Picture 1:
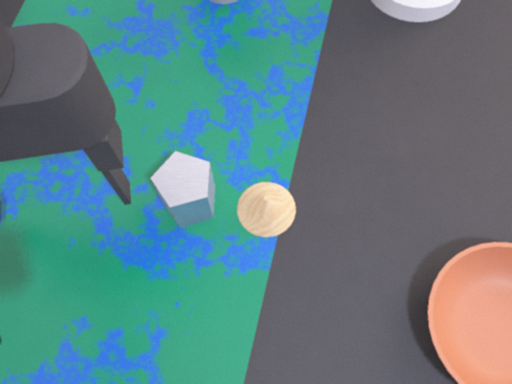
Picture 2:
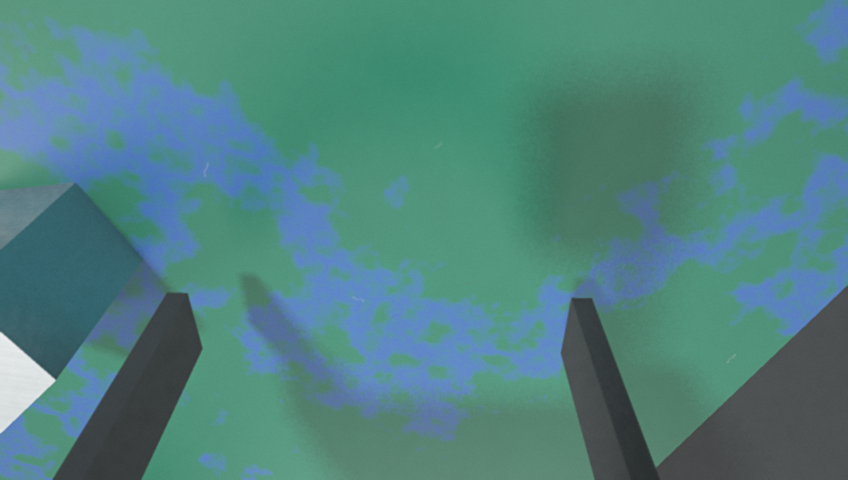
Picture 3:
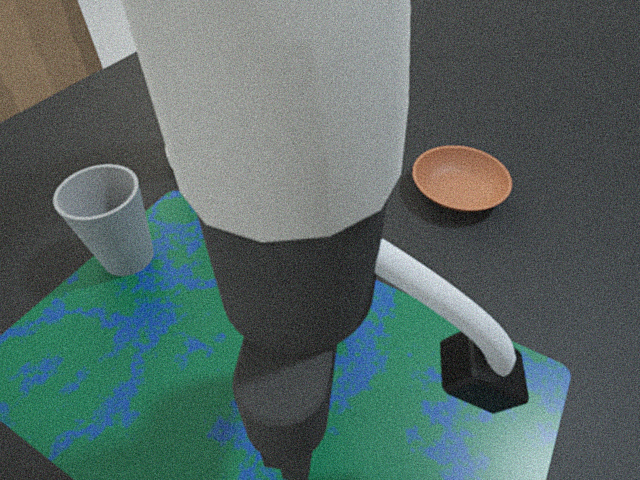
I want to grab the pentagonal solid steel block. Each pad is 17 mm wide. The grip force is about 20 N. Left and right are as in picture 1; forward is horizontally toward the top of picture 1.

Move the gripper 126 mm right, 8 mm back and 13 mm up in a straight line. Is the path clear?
No.
